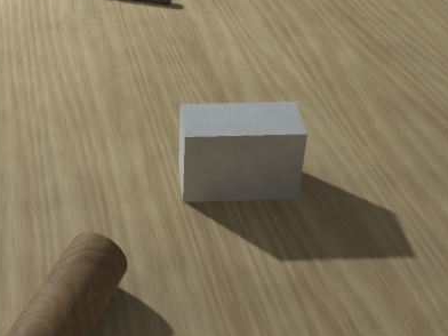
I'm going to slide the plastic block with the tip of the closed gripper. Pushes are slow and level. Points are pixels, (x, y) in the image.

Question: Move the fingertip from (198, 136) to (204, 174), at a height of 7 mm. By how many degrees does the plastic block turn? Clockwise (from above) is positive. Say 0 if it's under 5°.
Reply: -44
